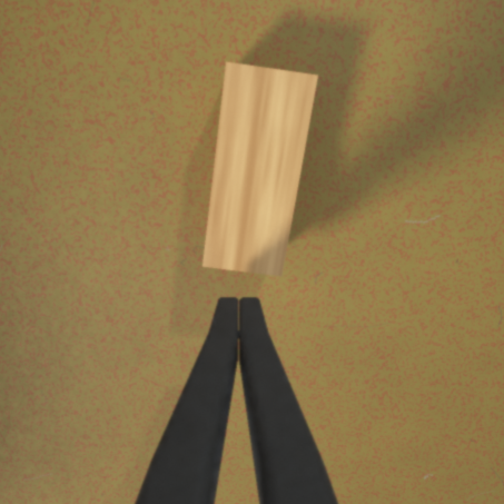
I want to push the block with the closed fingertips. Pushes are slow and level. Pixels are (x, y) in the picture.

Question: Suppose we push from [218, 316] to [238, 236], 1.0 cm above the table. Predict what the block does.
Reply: It slides along with almost no turn.
